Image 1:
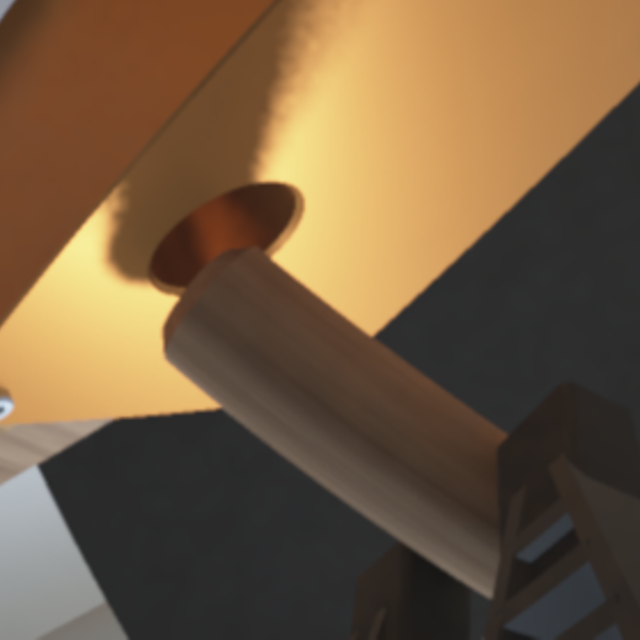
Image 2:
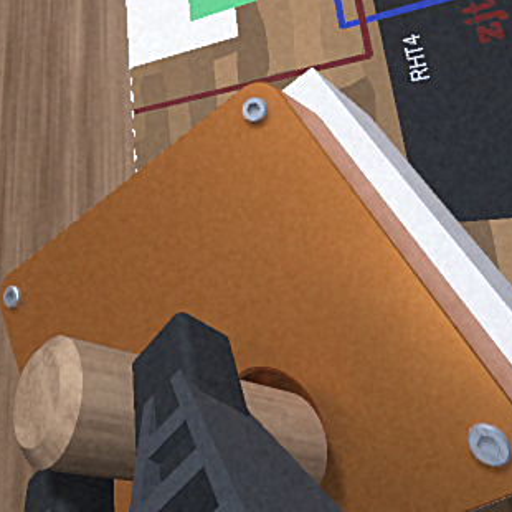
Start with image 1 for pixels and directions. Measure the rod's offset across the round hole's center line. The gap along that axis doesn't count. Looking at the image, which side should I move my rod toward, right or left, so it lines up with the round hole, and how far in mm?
Right, 4.9 mm
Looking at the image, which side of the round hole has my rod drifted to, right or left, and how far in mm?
Left, 4.9 mm
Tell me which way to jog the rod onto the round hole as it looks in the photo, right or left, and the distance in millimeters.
Right, 4.9 millimeters
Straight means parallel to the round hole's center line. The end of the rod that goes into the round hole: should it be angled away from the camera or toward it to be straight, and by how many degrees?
Away from the camera, 15°
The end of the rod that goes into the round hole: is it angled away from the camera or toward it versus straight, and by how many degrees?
Toward the camera, 15°
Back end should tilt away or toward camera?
toward
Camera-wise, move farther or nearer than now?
Farther
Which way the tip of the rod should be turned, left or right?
It should be turned to the right.
